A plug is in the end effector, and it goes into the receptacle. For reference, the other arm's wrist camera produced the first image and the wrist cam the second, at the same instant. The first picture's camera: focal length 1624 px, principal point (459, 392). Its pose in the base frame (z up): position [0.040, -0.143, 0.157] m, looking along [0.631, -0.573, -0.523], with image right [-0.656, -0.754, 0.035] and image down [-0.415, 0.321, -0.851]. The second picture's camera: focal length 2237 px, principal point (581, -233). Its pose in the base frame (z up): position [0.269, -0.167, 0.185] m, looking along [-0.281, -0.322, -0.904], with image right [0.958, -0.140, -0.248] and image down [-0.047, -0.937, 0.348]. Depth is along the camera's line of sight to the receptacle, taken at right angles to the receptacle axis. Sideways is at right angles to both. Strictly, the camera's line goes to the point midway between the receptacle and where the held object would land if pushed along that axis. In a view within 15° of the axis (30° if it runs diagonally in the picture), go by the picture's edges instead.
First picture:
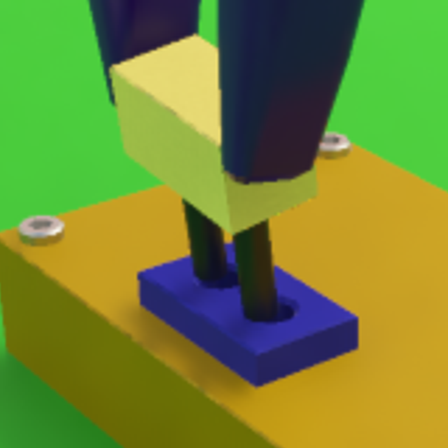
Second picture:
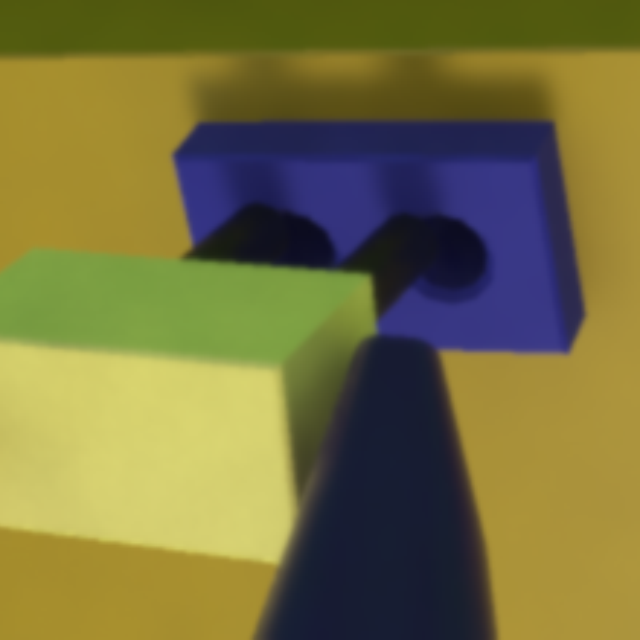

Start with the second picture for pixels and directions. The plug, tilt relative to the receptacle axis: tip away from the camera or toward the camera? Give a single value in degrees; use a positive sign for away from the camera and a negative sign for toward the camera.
4
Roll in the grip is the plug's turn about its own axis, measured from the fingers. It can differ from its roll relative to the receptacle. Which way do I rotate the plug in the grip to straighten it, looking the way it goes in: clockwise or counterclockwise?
clockwise
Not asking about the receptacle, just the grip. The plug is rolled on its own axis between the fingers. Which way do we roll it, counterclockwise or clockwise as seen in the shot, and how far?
Clockwise, 5°
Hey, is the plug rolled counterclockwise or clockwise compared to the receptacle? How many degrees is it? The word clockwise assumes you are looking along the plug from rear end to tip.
clockwise, 1°
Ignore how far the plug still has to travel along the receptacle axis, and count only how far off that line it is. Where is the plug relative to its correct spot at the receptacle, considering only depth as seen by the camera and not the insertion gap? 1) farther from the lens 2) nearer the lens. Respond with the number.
2
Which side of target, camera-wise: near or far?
Near.
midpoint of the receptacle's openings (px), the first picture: (245, 292)
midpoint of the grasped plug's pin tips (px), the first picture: (235, 291)
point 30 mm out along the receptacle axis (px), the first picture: (237, 84)
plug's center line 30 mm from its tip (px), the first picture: (208, 95)
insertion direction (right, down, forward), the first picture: [-0.04, 0.85, 0.52]
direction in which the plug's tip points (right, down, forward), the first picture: [0.02, 0.76, 0.65]
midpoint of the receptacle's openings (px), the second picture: (367, 256)
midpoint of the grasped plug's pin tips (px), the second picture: (333, 237)
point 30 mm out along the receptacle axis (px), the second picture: (205, 519)
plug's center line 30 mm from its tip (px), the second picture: (117, 437)
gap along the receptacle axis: 1.7 mm
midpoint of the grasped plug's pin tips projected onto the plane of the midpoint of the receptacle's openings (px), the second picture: (341, 225)
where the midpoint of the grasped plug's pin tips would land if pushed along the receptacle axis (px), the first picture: (235, 301)
